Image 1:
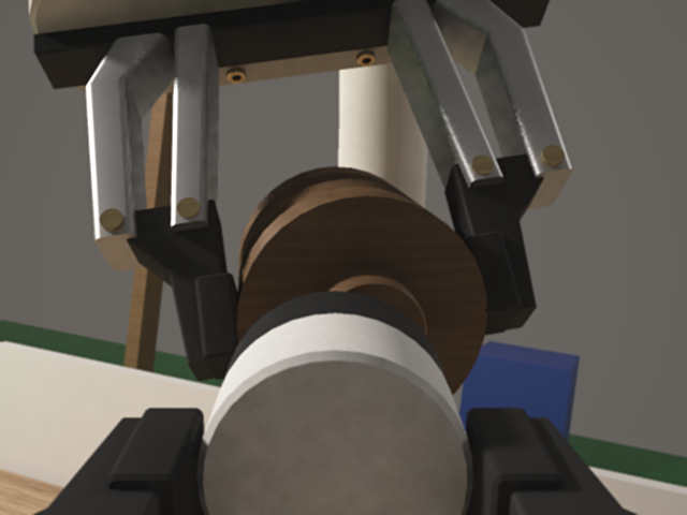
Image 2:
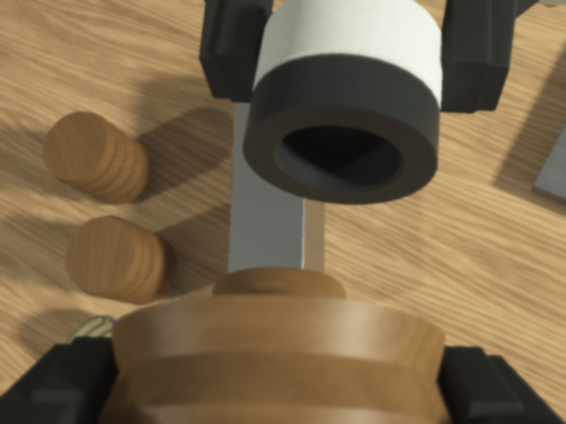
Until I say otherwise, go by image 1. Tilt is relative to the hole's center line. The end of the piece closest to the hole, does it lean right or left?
It leans right.
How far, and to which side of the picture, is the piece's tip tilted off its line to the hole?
7° to the right
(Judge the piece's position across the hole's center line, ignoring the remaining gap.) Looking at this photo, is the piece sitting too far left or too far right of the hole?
It's sitting too far right.
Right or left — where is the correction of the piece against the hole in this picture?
Left
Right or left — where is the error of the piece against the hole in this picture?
Right
